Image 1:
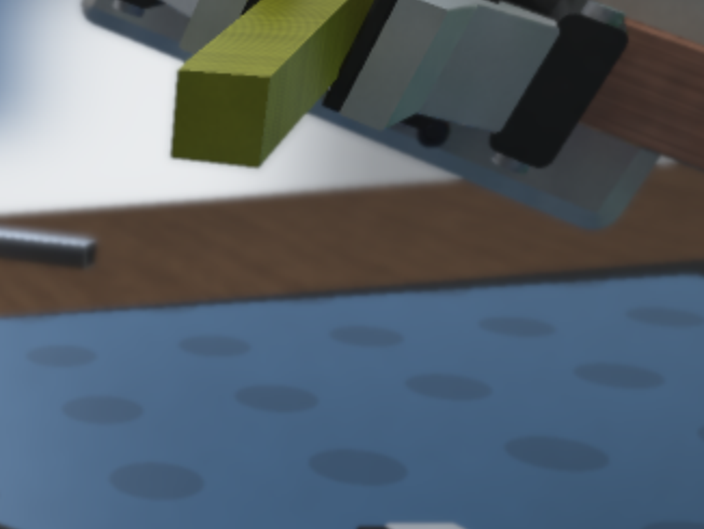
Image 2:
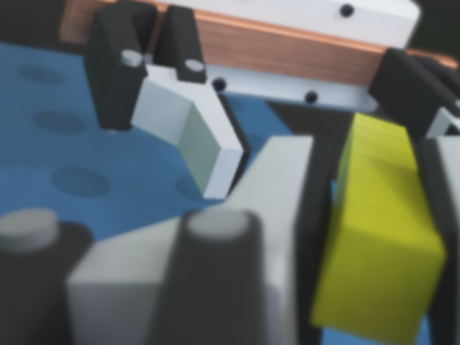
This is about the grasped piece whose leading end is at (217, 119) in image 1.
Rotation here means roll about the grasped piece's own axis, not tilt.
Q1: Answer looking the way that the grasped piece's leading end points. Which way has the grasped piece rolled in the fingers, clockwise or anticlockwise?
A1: clockwise

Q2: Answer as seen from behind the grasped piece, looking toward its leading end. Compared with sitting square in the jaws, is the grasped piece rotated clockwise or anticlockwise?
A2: clockwise

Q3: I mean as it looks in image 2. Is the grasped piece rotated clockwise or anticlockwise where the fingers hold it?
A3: clockwise

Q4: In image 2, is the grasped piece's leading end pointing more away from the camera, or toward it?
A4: away
